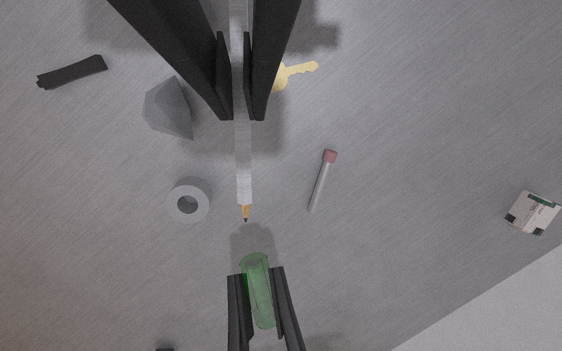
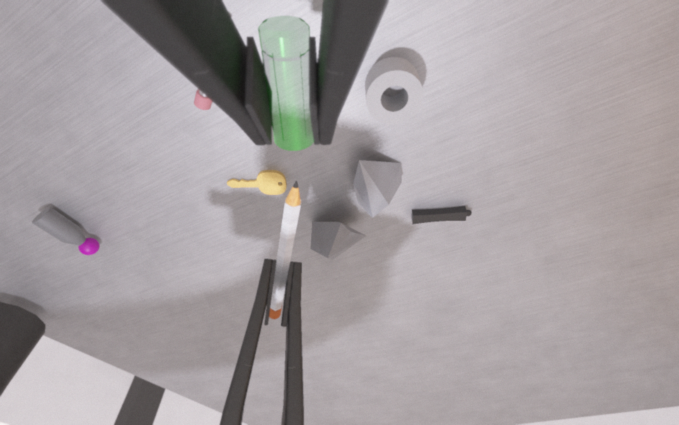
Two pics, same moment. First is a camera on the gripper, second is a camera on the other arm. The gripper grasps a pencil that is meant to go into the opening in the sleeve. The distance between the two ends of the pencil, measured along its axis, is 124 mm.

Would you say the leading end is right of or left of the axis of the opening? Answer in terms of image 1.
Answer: Right

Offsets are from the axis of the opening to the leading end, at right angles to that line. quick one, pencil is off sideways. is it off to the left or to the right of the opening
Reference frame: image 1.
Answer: to the right

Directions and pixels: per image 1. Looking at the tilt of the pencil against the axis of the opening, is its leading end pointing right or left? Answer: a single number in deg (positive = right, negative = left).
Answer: -11

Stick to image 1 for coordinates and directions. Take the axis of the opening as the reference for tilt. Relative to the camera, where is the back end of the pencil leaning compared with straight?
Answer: Toward the camera

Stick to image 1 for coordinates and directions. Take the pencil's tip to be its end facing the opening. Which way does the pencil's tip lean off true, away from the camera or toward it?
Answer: Away

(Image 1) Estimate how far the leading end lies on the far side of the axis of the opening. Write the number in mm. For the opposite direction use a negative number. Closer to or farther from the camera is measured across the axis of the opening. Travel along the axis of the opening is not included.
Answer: 1
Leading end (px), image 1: (245, 222)
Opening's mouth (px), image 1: (253, 260)
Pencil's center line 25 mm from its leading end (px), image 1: (244, 181)
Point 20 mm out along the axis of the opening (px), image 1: (245, 231)
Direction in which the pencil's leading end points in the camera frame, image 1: [-0.01, 0.93, 0.35]
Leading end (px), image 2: (296, 181)
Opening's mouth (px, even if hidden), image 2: (294, 138)
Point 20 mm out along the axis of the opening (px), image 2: (298, 174)
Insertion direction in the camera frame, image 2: [0.01, -0.68, -0.73]
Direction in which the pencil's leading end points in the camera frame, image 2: [0.21, -0.71, -0.67]
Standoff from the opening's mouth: 25 mm
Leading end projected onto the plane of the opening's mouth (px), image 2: (291, 137)
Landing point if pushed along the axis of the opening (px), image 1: (255, 259)

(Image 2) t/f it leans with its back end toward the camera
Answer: true

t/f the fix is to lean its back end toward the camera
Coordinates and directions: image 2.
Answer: false
